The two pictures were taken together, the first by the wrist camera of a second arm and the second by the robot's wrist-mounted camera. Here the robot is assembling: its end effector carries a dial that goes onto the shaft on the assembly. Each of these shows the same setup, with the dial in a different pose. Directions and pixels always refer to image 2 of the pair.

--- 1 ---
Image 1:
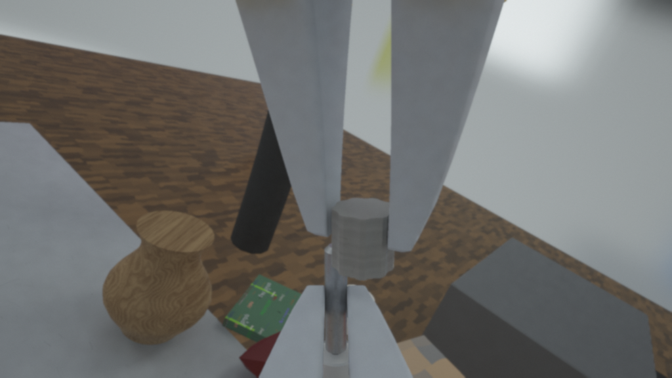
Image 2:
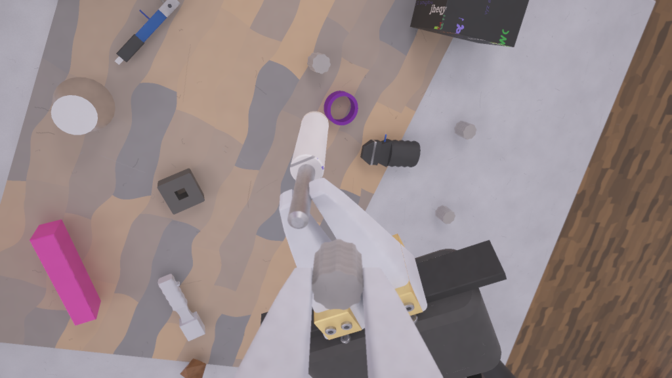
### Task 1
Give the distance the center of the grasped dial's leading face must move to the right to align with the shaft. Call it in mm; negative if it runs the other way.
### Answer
-15.4
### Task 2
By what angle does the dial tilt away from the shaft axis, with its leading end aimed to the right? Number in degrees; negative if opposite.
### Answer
0
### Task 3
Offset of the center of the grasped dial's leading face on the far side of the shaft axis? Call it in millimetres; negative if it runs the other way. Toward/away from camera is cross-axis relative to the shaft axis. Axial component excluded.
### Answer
12.0
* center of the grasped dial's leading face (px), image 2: (338, 257)

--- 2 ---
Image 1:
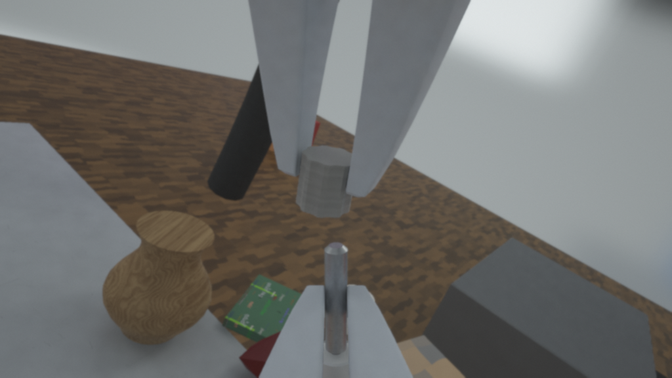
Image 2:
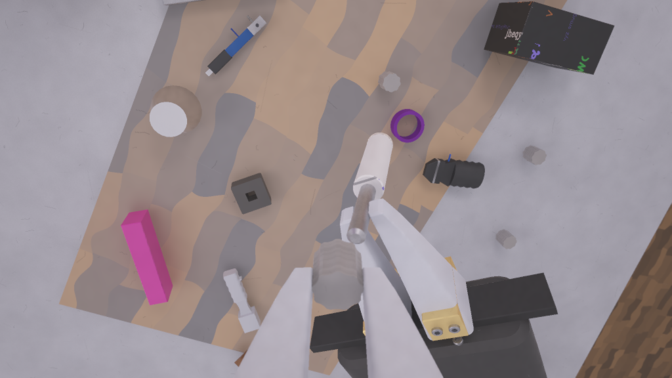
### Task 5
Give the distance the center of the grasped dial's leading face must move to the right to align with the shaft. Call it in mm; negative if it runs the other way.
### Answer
4.5
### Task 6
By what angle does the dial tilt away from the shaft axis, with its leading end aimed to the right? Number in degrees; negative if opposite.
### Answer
-11
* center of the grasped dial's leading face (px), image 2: (337, 257)

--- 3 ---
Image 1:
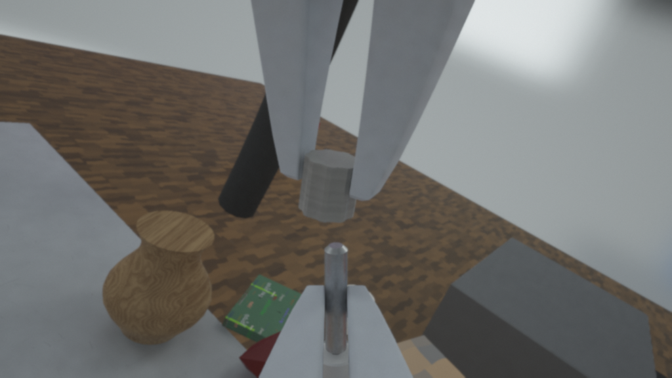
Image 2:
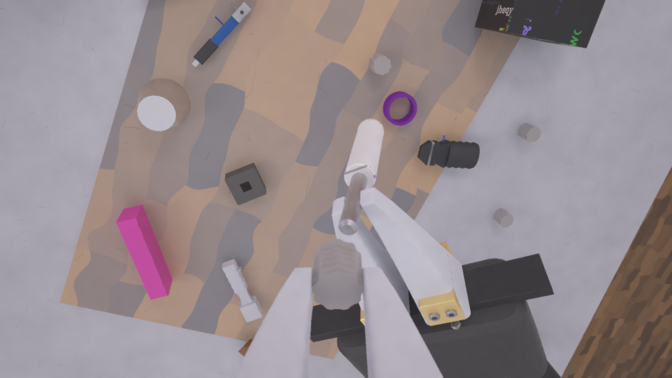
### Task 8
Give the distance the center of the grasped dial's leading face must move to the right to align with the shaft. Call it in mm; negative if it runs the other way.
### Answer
1.1
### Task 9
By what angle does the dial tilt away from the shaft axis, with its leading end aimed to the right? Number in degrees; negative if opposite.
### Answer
-9
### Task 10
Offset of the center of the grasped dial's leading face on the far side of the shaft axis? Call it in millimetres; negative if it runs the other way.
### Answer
3.5
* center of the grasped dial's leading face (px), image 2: (337, 257)

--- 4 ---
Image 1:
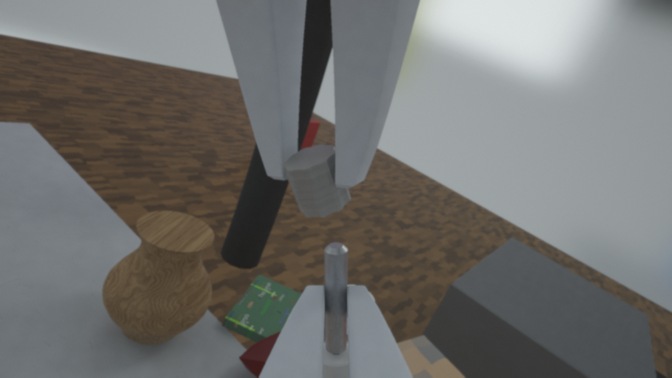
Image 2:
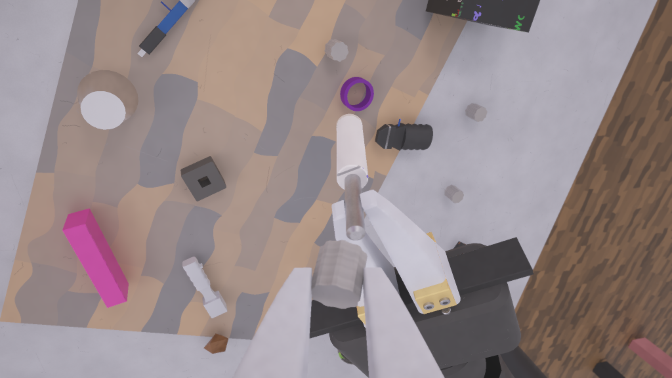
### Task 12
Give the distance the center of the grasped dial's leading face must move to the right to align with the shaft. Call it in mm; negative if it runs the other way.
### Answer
4.8
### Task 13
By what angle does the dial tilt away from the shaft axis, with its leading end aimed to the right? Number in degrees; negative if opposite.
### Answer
12
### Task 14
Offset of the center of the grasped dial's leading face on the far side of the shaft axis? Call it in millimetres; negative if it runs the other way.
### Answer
-3.2
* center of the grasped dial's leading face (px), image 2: (343, 252)

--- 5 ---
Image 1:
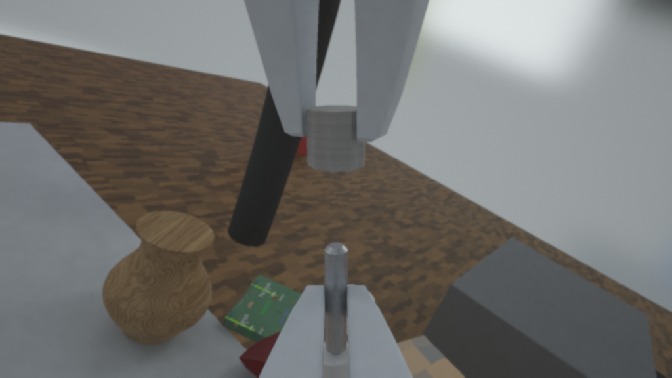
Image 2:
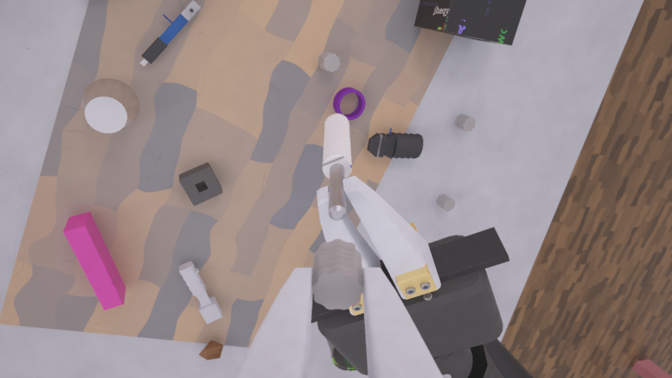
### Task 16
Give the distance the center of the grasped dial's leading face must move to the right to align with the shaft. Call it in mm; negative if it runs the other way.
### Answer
0.0
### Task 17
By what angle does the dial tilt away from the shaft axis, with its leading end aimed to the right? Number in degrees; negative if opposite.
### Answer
0
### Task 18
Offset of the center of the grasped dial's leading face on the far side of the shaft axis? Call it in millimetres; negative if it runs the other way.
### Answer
0.0
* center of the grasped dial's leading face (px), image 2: (337, 257)
